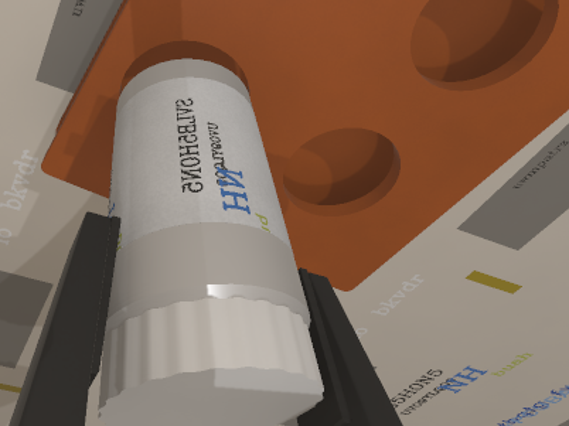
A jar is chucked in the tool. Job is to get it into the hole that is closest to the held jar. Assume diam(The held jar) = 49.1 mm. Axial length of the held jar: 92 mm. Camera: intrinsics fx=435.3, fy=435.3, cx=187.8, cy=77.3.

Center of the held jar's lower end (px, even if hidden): (183, 109)
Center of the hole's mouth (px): (184, 99)
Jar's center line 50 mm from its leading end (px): (195, 229)
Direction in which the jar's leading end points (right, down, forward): [-0.07, -0.62, 0.78]
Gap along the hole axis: 9.3 mm
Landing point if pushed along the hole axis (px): (183, 95)

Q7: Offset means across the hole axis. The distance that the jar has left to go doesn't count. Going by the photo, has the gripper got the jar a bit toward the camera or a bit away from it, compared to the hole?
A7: A bit toward the camera, 1.8 mm.

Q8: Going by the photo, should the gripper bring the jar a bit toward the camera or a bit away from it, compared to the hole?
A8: A bit away from the camera, 1.8 mm.

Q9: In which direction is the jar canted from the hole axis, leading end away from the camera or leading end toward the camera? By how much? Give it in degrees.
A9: Toward, 9°

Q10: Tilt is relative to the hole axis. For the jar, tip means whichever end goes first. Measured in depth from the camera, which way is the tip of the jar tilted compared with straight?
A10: Toward the camera

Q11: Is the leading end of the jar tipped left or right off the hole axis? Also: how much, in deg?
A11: Left, 4°

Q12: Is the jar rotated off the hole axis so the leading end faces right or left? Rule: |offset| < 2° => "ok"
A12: Left
